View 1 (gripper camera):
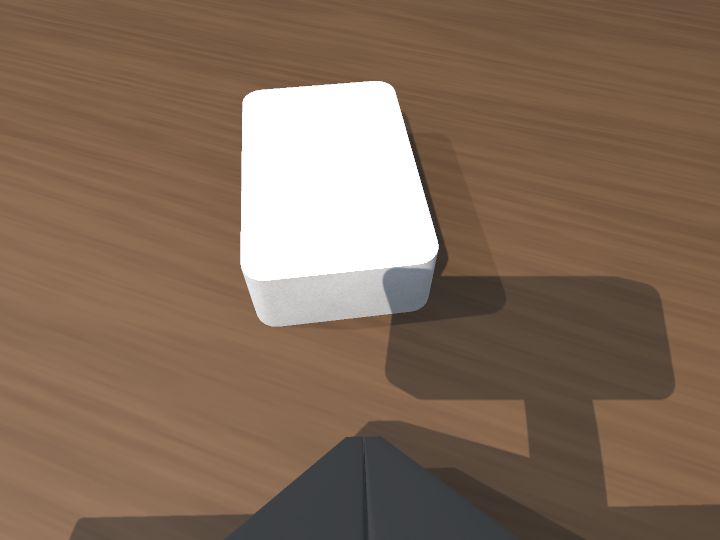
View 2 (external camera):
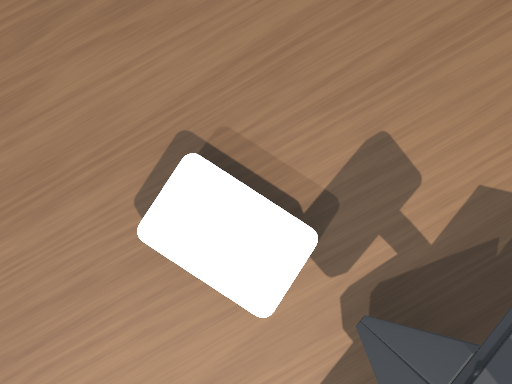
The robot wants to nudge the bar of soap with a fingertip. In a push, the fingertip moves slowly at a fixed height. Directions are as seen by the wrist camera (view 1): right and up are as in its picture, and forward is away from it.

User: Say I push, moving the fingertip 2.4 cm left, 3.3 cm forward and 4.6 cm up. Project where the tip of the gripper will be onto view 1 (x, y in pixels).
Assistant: [279, 261]

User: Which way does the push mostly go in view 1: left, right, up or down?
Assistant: up

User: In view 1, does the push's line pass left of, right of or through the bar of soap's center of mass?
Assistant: Left of it

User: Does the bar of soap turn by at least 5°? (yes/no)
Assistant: yes
